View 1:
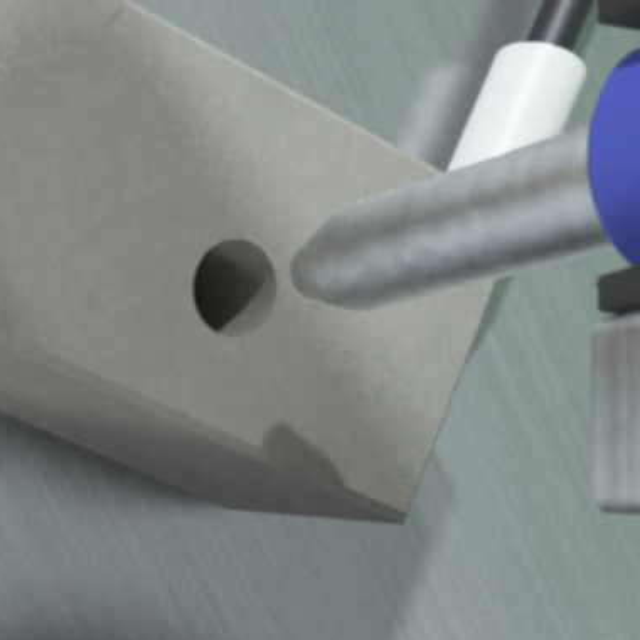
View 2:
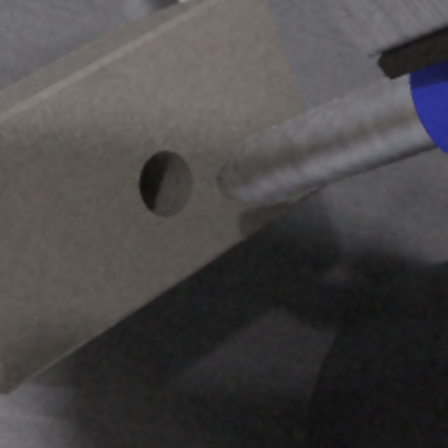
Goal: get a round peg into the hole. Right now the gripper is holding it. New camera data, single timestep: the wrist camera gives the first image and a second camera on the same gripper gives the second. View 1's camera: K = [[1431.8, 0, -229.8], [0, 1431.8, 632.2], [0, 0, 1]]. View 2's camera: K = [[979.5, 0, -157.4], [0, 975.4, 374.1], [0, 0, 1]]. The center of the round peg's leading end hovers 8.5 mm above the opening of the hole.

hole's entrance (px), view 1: (235, 288)
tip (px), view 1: (309, 272)
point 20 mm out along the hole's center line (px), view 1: (475, 246)
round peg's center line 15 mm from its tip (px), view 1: (555, 200)
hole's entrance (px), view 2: (166, 184)
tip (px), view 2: (229, 182)
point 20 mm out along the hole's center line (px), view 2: (355, 157)
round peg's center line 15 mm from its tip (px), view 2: (393, 119)
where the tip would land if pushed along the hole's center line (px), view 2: (160, 191)
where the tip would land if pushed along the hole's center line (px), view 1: (222, 287)

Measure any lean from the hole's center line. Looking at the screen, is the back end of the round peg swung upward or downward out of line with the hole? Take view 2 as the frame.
upward

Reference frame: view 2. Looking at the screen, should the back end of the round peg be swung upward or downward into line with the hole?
downward

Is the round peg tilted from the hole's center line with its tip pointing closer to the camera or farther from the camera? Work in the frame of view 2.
closer

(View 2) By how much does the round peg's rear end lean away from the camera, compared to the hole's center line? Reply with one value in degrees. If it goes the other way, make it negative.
2

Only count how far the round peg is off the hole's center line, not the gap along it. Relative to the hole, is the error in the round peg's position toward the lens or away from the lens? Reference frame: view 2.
Toward the lens
